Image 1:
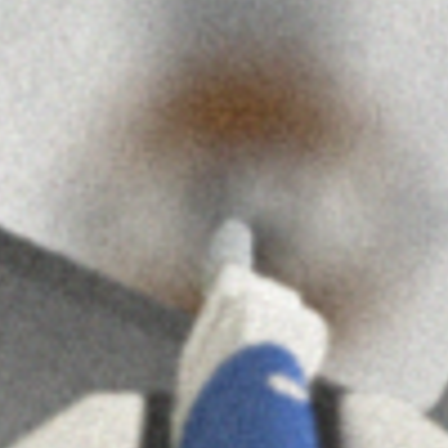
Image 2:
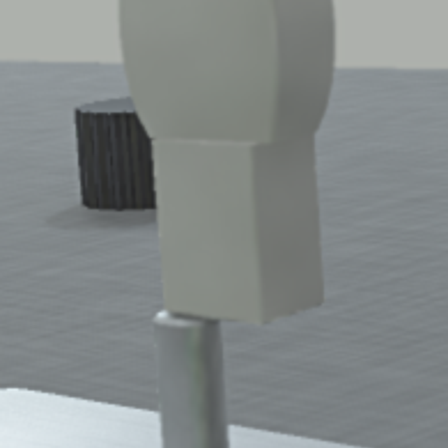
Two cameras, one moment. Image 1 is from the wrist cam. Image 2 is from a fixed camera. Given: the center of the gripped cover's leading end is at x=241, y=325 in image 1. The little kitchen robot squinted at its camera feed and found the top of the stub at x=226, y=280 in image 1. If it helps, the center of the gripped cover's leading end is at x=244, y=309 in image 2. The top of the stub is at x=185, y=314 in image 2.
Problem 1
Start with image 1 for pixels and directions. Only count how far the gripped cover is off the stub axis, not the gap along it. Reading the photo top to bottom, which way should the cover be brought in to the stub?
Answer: Toward the top

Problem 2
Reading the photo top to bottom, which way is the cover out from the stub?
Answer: Toward the bottom
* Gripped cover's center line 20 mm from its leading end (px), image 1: x=241, y=373
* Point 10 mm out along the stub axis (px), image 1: x=225, y=300
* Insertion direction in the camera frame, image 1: [0.02, -0.30, 0.95]
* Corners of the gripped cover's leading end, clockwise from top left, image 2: x=161, y=313, x=227, y=292, x=328, y=304, x=262, y=326
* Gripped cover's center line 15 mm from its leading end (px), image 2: x=233, y=151
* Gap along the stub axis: 0 mm
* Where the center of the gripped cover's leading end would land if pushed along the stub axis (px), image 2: x=244, y=310
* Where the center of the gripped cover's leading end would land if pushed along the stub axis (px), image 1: x=241, y=324

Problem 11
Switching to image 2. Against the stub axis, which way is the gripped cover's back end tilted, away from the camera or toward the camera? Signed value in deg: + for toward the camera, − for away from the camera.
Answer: 0

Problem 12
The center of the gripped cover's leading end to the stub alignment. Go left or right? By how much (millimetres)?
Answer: 5 mm left

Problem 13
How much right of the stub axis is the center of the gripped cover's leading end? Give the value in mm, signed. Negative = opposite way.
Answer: 5
